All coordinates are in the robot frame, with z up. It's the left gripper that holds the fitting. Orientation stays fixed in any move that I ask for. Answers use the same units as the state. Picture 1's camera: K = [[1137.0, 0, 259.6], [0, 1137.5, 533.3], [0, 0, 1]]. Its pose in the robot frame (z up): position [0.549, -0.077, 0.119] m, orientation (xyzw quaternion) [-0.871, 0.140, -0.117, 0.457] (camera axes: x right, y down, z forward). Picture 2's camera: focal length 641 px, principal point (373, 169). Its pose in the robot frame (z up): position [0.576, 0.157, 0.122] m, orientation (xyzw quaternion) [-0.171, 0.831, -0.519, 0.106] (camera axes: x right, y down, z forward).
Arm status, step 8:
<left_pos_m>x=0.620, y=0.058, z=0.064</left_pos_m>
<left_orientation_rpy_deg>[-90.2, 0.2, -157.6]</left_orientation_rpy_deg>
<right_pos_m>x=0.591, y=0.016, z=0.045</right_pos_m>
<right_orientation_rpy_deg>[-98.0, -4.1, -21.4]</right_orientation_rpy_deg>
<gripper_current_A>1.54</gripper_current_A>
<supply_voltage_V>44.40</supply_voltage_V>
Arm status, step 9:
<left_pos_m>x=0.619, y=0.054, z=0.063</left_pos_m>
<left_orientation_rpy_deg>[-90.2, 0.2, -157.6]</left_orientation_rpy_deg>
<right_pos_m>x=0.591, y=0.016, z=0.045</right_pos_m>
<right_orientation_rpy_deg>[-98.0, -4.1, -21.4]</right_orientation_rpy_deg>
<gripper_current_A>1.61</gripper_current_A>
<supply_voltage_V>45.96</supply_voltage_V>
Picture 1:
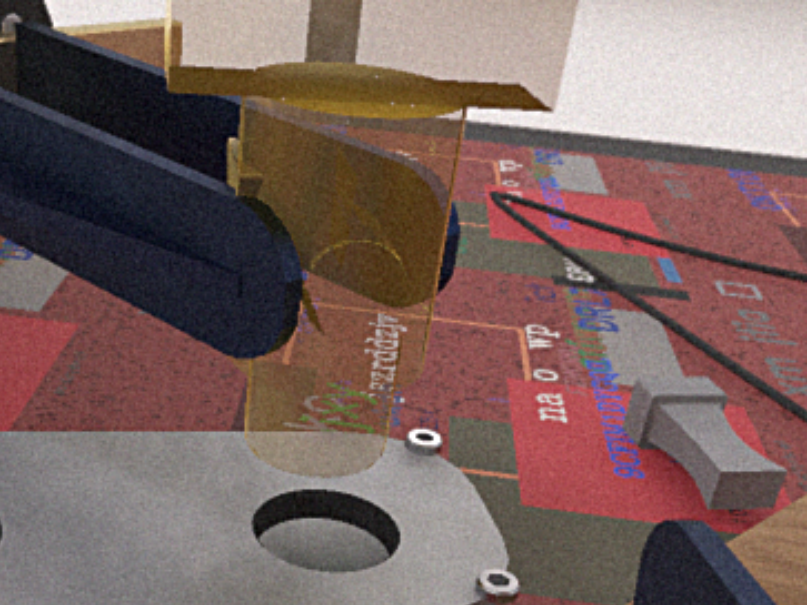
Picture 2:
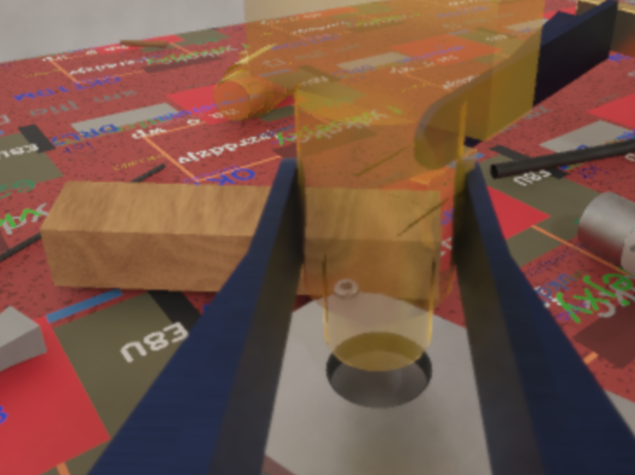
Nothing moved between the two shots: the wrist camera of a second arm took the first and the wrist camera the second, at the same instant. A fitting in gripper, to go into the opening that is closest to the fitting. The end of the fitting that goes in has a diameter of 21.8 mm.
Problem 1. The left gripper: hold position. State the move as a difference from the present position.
x=0.000, y=0.000, z=0.000
